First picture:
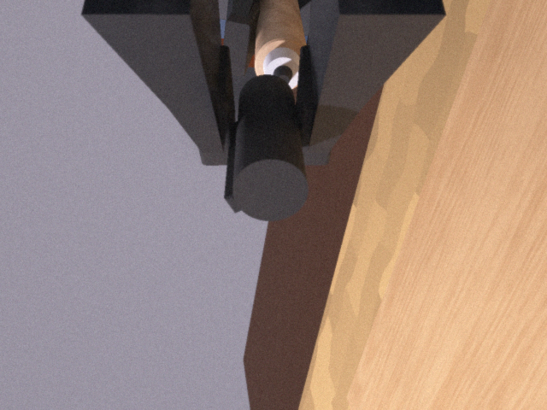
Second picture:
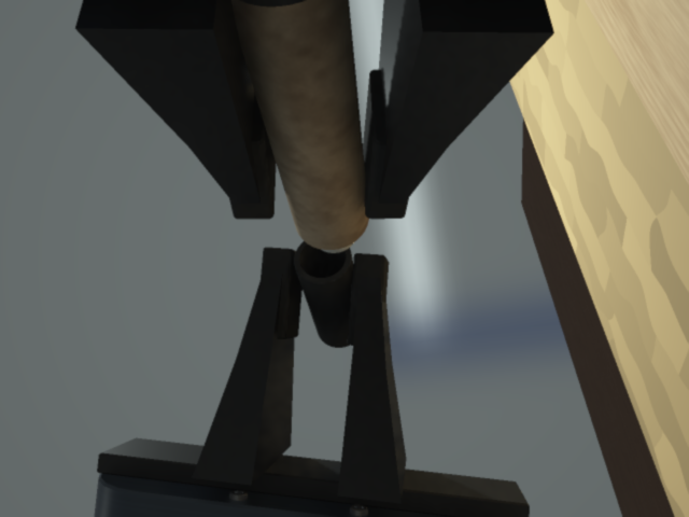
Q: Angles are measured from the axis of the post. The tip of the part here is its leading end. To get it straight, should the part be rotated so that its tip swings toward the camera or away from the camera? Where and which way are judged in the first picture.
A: Toward the camera

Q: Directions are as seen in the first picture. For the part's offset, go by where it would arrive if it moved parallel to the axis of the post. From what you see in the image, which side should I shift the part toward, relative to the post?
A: The right

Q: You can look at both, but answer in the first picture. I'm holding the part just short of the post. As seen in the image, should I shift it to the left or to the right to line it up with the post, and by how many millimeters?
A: To the right, 5.6 mm

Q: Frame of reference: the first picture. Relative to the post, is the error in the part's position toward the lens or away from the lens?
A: Away from the lens
